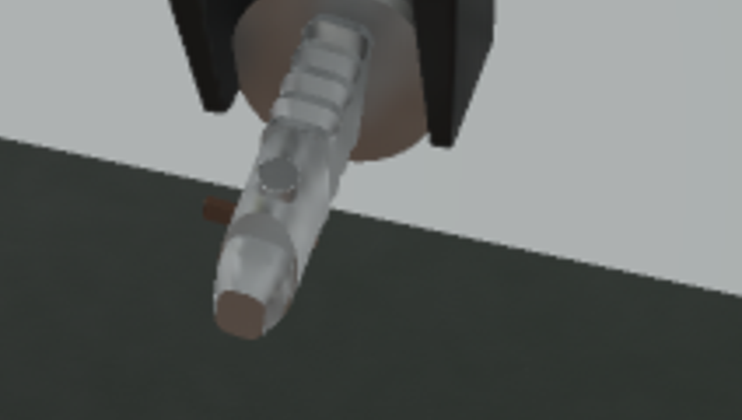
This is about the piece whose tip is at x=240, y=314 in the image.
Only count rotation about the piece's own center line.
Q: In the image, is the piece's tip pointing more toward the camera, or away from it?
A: Toward
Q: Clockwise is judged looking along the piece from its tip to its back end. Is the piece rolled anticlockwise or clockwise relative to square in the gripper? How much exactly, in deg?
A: 11° clockwise
